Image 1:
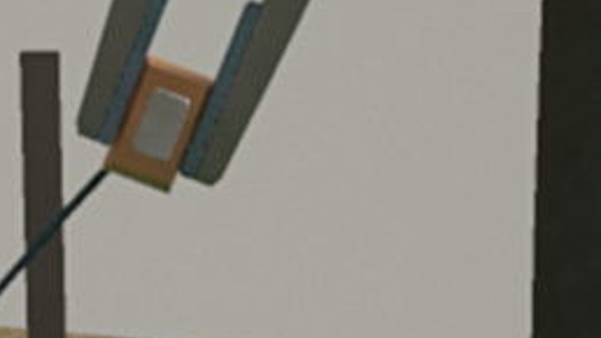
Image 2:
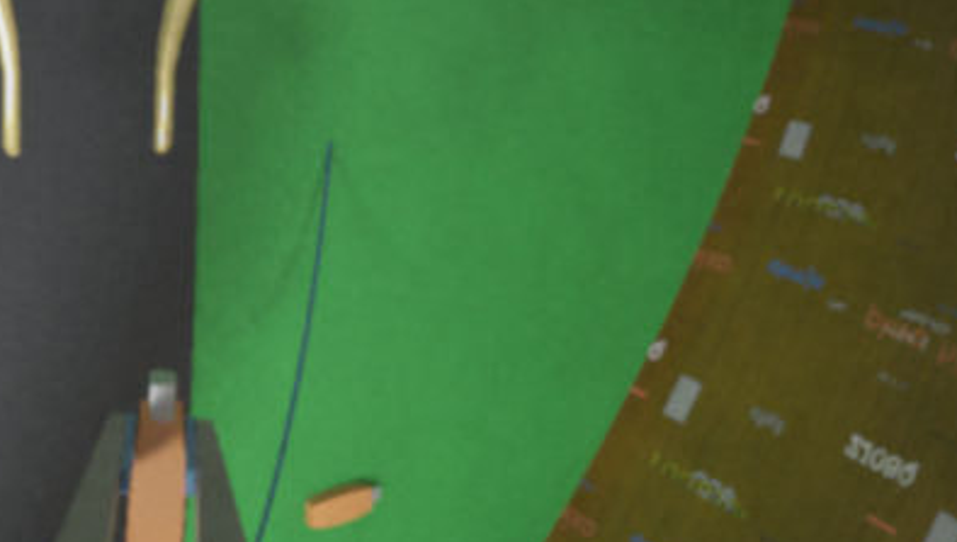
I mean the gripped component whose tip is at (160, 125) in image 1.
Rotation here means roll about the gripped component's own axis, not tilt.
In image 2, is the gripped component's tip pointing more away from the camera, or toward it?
Toward
